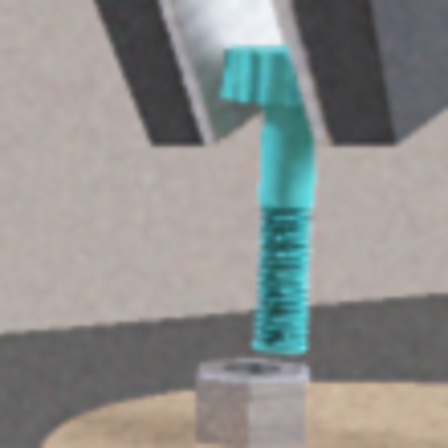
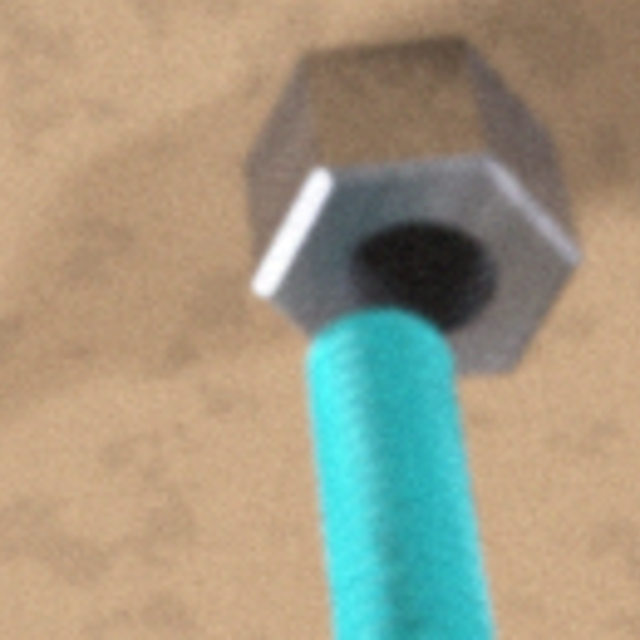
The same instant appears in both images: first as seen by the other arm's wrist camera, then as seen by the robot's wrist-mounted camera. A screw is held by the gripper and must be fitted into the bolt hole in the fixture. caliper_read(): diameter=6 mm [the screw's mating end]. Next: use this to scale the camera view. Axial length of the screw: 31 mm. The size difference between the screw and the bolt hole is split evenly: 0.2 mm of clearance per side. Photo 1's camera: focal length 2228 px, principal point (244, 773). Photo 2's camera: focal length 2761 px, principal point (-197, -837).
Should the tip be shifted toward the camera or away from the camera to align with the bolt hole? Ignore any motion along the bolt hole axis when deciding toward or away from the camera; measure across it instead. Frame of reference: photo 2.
Toward
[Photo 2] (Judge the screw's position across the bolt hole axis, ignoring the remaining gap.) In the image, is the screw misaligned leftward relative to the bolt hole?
Yes
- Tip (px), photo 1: (279, 348)
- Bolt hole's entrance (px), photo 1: (252, 368)
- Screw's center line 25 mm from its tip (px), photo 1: (290, 109)
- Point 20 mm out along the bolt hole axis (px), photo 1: (256, 179)
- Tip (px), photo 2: (378, 362)
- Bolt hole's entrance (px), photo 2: (420, 279)
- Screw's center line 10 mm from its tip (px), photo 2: (405, 567)
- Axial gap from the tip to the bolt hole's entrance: 2.2 mm
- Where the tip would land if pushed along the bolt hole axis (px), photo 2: (372, 322)
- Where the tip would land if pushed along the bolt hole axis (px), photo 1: (279, 367)
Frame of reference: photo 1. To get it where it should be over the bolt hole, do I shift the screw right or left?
left
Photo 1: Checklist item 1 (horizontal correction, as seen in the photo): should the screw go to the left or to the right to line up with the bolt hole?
Left
